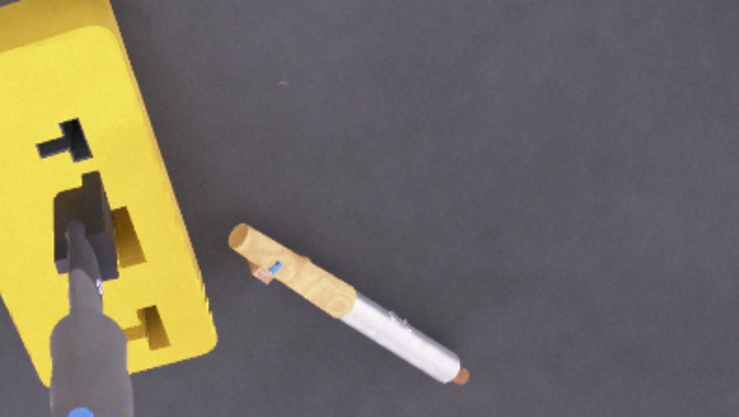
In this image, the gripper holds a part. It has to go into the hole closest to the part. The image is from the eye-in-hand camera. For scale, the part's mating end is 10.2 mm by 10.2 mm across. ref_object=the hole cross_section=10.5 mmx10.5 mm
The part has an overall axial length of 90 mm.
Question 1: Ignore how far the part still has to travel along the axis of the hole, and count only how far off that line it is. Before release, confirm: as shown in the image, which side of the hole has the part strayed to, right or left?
Right
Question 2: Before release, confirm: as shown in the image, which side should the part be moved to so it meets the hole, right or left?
Left
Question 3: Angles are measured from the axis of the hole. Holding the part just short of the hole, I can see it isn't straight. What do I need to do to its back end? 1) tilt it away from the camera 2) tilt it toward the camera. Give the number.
1
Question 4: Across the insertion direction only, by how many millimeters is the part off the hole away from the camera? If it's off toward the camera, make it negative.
-5.4 mm
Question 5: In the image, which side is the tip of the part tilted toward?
Right
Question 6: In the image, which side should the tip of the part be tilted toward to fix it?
Left
